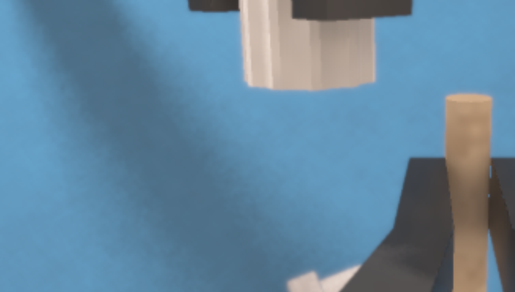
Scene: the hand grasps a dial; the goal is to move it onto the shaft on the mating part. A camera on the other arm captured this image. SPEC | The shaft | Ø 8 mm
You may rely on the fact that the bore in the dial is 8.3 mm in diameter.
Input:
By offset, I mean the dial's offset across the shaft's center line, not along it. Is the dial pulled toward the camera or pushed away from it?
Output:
pulled
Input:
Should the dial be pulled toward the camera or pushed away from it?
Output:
pushed
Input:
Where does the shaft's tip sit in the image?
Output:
[468, 97]
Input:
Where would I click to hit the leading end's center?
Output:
[311, 79]
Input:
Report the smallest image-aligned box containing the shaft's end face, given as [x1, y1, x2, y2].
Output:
[445, 93, 491, 102]
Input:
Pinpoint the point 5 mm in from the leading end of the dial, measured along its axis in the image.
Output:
[309, 43]
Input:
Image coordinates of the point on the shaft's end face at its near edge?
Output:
[471, 102]
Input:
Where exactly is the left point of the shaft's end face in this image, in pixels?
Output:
[445, 98]
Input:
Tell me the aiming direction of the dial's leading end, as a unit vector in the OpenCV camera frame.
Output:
[0.00, 0.97, 0.25]
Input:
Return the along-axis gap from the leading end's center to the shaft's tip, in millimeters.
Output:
6.6
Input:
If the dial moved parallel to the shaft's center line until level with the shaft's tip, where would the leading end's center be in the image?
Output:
[313, 125]
